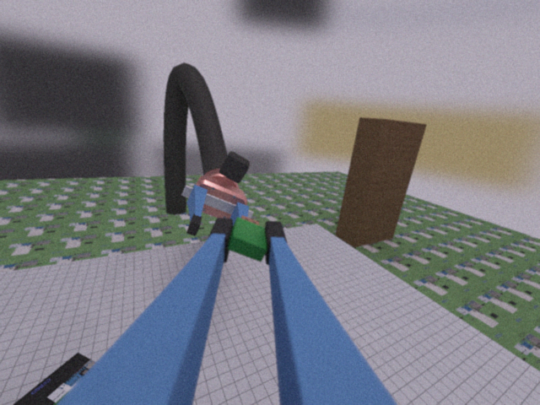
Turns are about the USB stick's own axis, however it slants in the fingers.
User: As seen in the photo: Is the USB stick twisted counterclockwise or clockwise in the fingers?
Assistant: clockwise

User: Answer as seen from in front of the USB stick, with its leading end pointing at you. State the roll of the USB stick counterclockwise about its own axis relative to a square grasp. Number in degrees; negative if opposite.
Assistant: 19

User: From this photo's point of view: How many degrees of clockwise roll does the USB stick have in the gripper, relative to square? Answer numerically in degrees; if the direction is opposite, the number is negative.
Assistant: 19

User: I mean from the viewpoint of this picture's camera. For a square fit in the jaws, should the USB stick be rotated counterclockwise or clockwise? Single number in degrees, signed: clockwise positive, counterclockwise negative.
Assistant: -19
